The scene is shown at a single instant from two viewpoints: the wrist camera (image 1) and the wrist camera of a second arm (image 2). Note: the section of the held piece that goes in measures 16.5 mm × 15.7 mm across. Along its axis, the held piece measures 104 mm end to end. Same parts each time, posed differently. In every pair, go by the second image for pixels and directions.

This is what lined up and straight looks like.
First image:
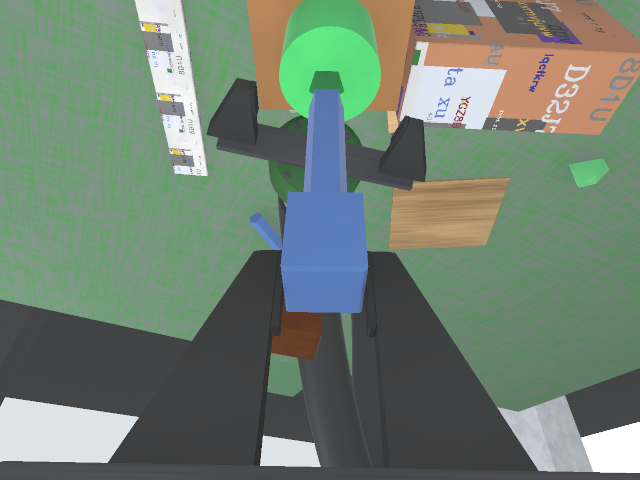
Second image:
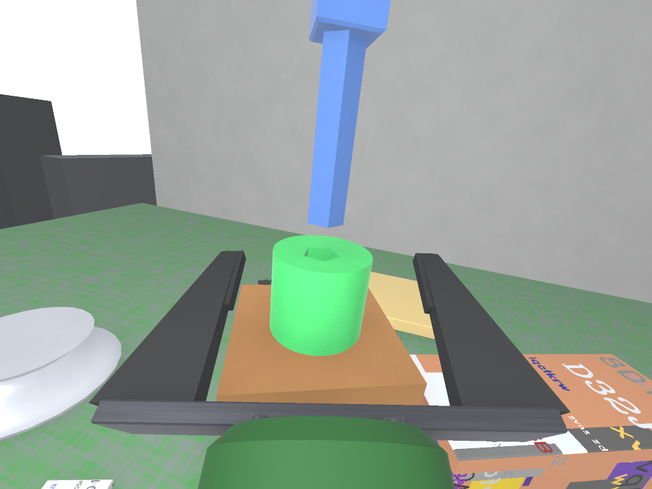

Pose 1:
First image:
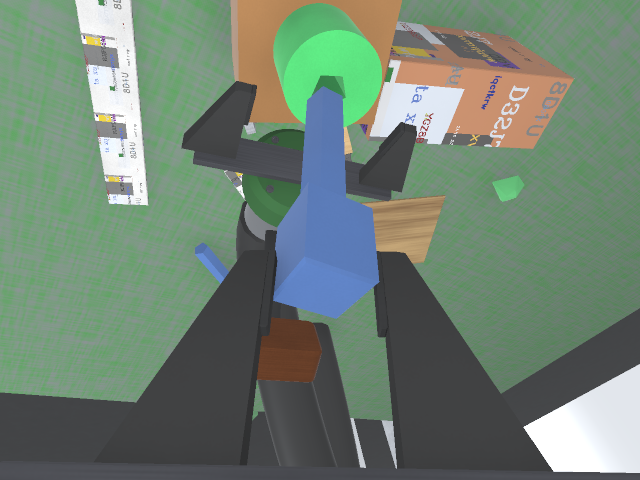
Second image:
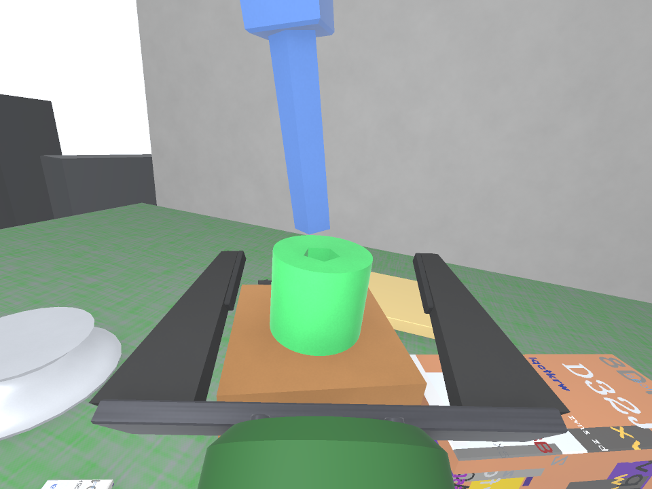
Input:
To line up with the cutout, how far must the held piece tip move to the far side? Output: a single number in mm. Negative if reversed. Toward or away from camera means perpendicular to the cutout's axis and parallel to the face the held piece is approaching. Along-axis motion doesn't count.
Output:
1
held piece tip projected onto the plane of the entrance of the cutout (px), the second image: [311, 253]
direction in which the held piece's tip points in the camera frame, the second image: [0.07, 0.88, 0.47]
